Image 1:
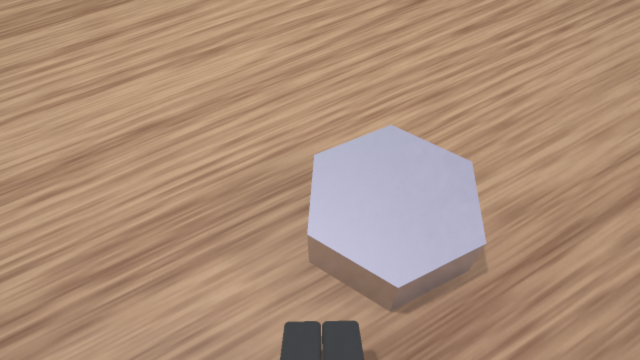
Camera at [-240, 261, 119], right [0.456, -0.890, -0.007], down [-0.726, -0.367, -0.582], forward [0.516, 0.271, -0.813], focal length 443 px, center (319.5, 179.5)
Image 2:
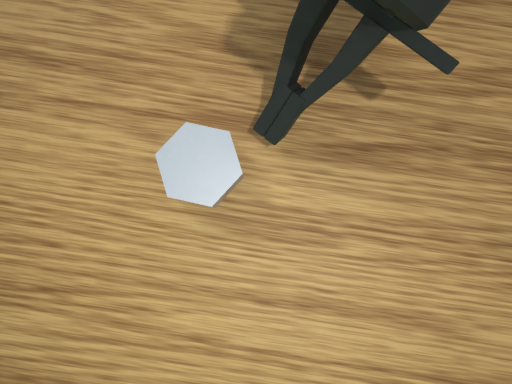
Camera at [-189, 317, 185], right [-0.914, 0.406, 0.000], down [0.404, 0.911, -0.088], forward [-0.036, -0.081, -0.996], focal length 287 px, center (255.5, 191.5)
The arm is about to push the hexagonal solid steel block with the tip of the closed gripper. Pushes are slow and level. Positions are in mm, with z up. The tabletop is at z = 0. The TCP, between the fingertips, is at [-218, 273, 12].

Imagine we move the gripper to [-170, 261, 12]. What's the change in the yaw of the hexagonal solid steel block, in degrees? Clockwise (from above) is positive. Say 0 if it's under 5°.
-43

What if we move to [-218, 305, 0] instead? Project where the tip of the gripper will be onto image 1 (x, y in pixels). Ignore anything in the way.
[215, 314]
